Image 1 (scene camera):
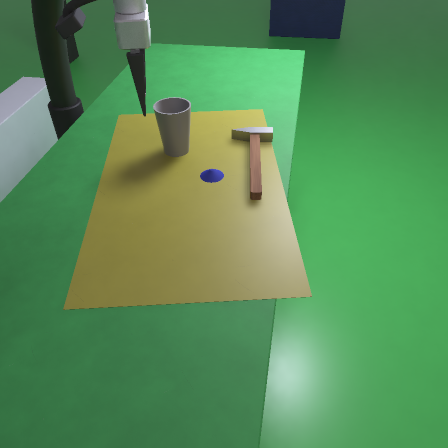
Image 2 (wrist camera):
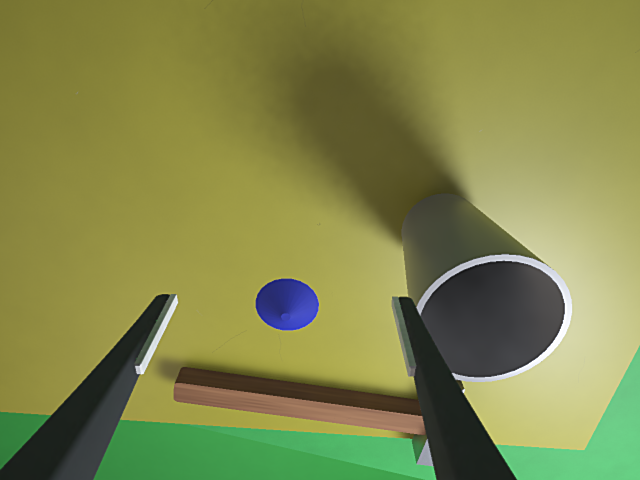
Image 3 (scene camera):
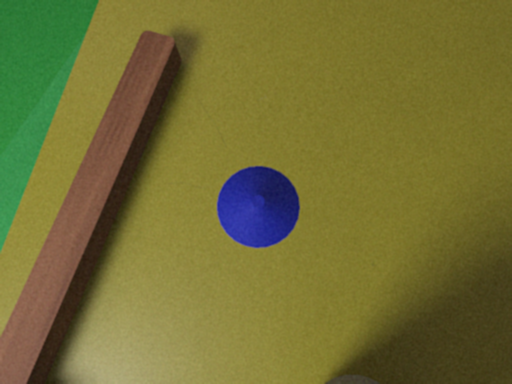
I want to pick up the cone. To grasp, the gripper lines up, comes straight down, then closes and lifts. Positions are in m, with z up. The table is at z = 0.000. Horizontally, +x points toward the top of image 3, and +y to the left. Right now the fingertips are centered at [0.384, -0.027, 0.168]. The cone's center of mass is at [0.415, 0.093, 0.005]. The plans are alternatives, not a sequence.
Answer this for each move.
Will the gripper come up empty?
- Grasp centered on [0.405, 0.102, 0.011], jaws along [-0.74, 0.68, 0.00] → Yes
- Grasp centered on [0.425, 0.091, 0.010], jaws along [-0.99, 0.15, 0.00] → Yes
